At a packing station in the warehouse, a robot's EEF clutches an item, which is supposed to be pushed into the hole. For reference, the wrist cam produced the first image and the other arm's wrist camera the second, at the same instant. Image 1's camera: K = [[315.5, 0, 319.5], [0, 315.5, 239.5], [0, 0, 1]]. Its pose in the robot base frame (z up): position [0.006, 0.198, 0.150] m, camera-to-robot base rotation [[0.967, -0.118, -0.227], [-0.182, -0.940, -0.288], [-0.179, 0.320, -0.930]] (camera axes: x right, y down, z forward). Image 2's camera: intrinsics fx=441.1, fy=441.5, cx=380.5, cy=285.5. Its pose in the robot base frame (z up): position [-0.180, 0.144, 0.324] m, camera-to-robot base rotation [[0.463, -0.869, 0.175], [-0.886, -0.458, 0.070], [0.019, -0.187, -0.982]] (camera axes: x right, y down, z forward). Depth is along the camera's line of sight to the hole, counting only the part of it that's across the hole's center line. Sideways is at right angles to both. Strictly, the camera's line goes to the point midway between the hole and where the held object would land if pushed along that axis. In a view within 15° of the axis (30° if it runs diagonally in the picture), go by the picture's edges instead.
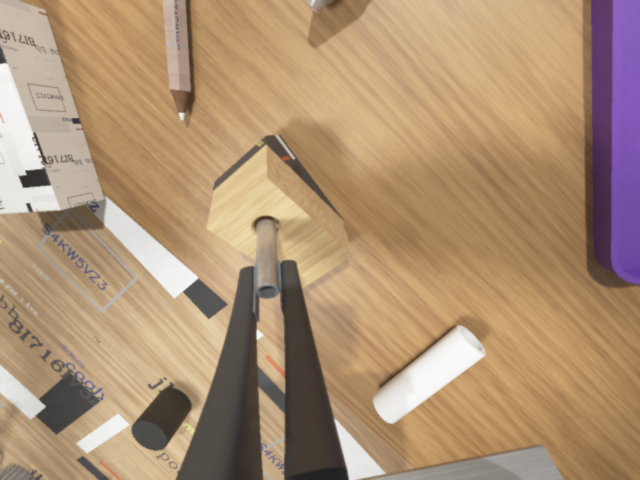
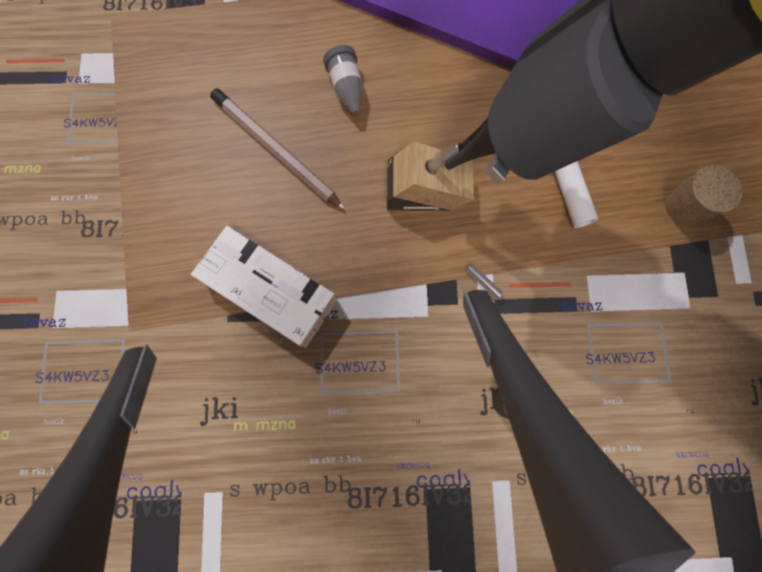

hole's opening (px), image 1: (266, 227)
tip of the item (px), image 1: (266, 227)
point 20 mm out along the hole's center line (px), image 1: (267, 265)
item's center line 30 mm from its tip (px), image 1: (267, 288)
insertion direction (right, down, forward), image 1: [-0.14, -0.66, 0.74]
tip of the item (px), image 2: (431, 166)
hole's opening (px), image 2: (431, 167)
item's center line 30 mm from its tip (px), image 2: (460, 148)
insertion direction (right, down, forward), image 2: [-0.50, 0.16, 0.85]
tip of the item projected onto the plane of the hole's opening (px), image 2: (431, 166)
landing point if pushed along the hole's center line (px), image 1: (266, 227)

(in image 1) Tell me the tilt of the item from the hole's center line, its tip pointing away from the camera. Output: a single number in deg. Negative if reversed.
0

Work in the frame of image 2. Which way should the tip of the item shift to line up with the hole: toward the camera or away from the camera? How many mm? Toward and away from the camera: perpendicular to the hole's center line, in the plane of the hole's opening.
0.0 mm

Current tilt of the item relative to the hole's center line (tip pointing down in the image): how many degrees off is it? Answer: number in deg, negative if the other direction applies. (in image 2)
0
